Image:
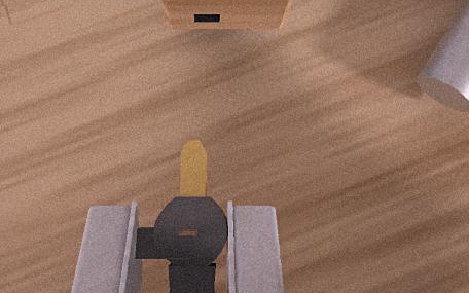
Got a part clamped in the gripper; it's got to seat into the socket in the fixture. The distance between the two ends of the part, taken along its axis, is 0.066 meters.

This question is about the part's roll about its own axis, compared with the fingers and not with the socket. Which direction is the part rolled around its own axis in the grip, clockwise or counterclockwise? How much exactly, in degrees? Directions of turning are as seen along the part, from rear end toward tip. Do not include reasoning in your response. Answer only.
Counterclockwise, 2 degrees

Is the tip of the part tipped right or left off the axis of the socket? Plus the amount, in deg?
0 degrees

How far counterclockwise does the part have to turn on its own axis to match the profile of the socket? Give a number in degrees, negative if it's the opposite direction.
-2

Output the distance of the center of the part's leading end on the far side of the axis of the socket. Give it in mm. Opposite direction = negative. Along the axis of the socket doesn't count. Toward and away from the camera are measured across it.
0

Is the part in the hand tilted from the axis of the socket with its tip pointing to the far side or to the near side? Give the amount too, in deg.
Near side, 1 degree
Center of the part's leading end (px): [194, 141]
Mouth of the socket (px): [207, 18]
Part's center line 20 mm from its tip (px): [192, 267]
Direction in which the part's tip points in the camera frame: [0.00, -0.95, 0.32]
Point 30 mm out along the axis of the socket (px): [206, 188]
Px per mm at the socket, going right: 5.4
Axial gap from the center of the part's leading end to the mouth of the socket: 22 mm
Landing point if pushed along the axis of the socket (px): [195, 18]
